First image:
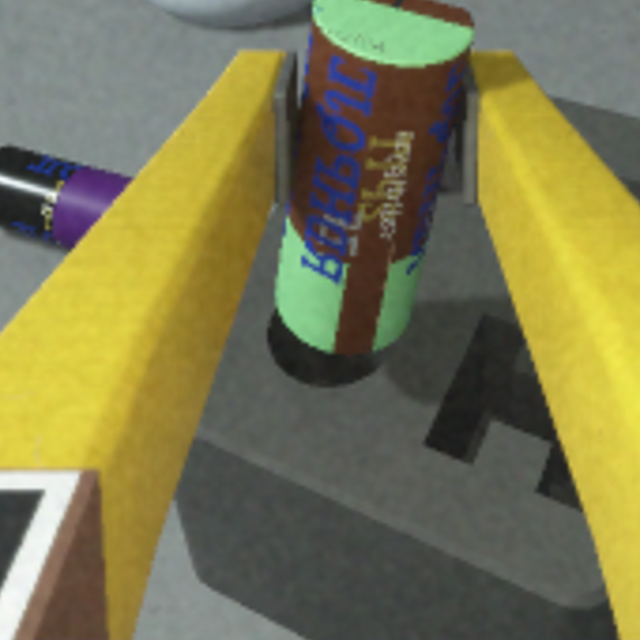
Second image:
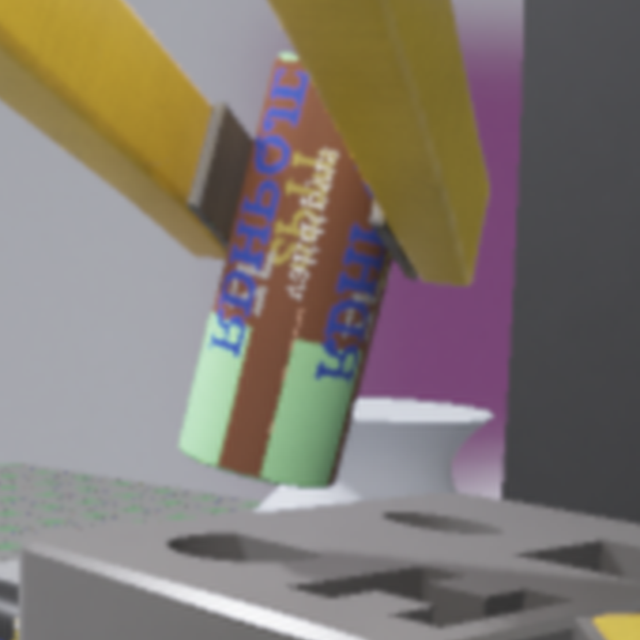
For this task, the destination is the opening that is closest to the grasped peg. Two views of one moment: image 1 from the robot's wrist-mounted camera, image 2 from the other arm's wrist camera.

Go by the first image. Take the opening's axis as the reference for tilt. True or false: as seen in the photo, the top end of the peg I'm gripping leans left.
False
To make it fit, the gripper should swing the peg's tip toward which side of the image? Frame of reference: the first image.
Right
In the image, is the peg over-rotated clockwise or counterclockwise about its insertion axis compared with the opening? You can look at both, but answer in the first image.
counterclockwise
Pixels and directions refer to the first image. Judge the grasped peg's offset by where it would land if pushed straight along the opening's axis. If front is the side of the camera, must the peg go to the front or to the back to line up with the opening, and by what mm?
To the back, 4 mm.
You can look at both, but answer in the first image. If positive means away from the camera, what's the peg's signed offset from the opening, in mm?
-4 mm
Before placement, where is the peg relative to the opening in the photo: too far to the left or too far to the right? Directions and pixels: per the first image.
It's too far to the right.
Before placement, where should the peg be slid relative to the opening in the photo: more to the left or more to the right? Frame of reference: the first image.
It should be slid more to the left.
